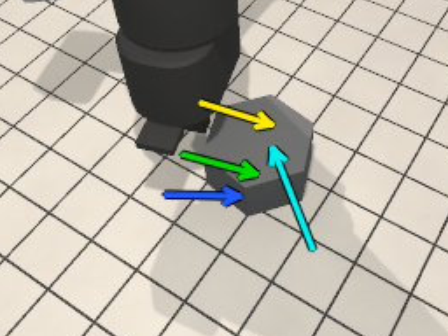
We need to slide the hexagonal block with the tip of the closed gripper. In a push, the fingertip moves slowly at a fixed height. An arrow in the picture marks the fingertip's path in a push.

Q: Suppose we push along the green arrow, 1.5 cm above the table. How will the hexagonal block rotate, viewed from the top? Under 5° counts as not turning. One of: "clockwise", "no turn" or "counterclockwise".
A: counterclockwise
